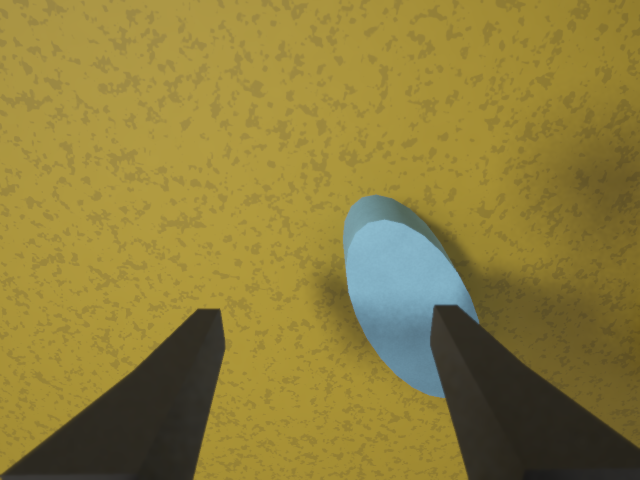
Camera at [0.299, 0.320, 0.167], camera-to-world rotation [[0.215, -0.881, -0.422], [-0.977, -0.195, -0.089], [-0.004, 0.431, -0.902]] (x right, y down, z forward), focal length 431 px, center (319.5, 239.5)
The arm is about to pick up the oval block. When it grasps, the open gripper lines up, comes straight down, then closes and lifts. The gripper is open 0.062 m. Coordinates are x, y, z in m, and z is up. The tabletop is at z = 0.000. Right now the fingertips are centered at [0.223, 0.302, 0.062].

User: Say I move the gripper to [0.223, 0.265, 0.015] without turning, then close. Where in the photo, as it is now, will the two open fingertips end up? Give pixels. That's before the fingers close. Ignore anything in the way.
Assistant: [337, 271] and [491, 269]

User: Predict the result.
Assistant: It's held firmly, and lifts cleanly.

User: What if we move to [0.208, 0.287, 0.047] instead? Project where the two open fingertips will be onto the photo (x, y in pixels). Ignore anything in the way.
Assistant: [268, 341] and [447, 339]

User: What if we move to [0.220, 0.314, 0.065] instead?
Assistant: [178, 333] and [389, 329]

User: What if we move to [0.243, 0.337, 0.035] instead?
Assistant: [139, 209] and [328, 205]

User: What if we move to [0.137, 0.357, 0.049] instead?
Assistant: [67, 452] and [222, 450]

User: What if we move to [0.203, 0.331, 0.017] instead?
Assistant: [169, 285] and [322, 282]

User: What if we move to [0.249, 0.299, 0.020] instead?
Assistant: [263, 198] and [435, 195]
